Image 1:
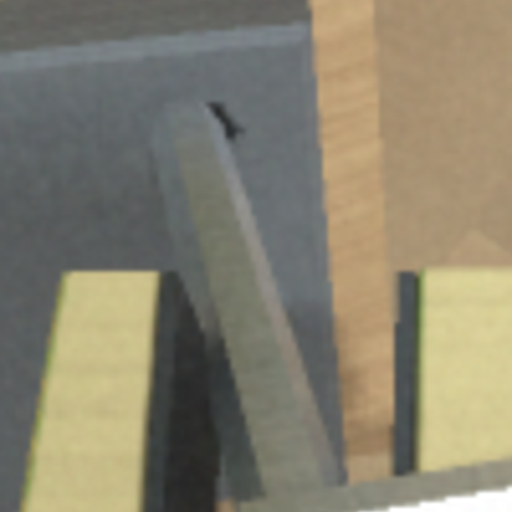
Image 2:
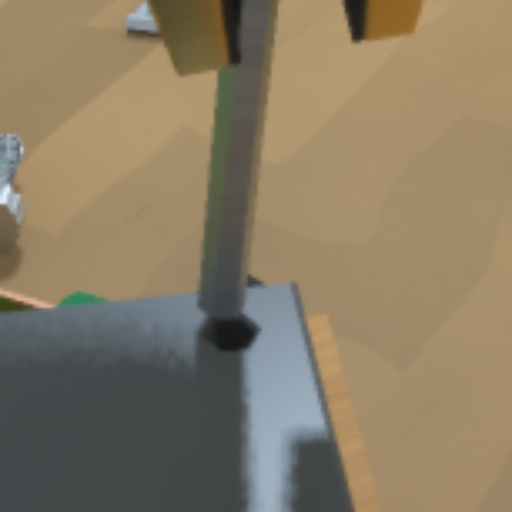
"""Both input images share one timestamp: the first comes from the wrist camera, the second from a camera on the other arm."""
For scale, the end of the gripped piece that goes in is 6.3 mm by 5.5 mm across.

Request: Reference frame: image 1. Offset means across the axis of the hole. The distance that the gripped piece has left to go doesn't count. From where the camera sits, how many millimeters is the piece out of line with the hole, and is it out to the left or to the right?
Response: 1.3 mm, to the left
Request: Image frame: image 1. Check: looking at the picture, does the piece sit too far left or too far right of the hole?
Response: Too far left
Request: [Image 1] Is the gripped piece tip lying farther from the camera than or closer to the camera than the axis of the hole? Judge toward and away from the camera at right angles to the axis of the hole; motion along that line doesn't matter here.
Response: closer
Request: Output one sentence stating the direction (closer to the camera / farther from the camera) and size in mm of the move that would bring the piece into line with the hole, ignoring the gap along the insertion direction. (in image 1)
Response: Move it 2.2 mm farther from the camera.
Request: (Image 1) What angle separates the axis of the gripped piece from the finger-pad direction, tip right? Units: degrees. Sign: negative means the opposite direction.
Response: -14.7
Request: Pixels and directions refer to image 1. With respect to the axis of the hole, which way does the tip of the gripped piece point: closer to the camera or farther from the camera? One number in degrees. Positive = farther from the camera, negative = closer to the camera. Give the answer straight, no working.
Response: 9.5
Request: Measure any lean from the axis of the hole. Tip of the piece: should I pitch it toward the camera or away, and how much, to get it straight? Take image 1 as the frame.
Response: Toward, 9.5°
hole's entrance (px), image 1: x=200, y=138
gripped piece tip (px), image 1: x=185, y=128
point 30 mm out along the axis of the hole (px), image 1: x=200, y=337
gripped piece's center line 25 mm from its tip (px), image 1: x=216, y=240
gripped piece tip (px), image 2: x=220, y=309
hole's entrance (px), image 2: x=231, y=332
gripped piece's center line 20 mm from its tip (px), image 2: x=234, y=175
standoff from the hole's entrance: 2.1 mm
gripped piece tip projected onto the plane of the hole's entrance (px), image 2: x=221, y=321
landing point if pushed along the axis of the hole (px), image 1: x=185, y=117
